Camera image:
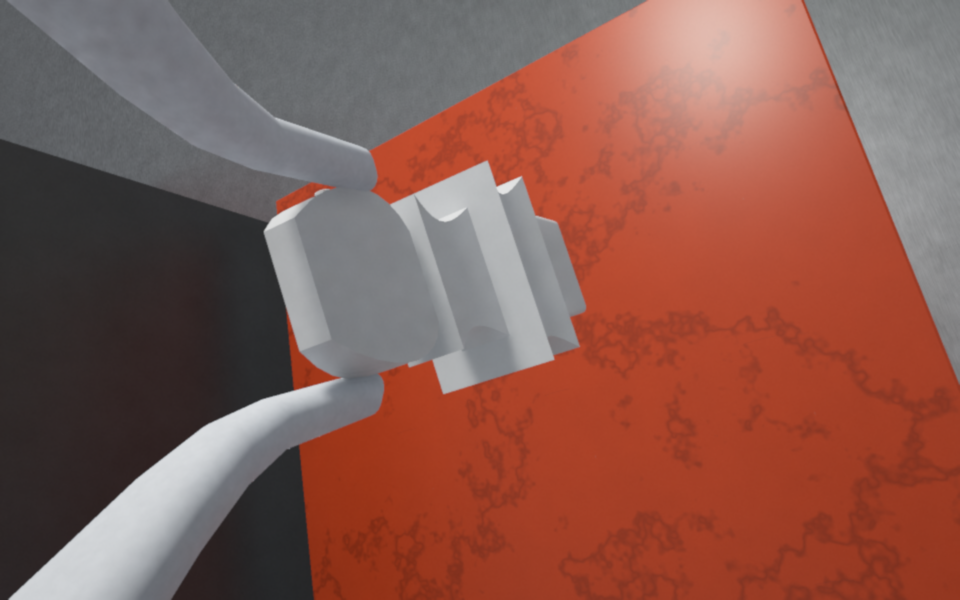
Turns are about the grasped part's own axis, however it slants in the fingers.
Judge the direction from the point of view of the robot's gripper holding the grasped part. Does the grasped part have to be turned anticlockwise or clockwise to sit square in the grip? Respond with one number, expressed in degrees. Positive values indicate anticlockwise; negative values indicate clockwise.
-18
